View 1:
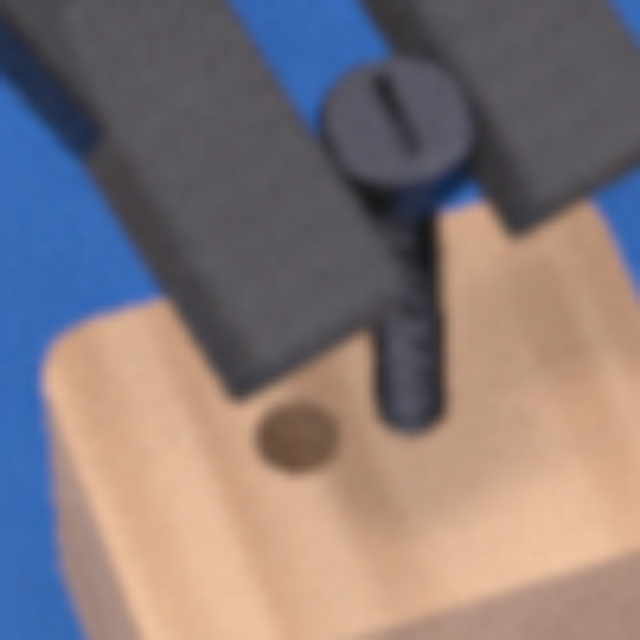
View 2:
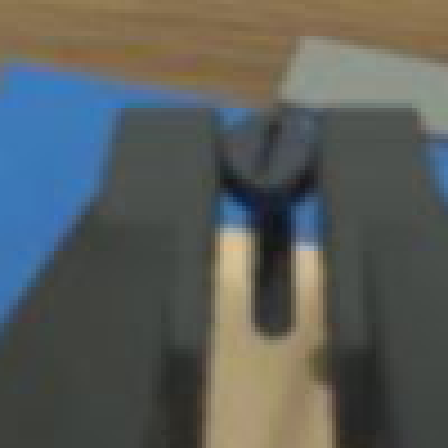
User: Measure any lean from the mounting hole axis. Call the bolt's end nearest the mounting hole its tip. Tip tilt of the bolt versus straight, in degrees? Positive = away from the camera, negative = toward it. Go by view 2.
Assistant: +5°
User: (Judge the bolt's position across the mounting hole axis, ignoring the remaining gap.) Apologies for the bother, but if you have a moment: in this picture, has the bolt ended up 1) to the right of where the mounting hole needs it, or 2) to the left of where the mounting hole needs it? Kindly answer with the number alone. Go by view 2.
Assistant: 2
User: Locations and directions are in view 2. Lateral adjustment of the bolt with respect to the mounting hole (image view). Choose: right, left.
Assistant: Right
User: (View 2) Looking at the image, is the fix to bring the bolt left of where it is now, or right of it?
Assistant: The fix is to bring it right.
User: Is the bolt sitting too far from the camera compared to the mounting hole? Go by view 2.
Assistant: Yes
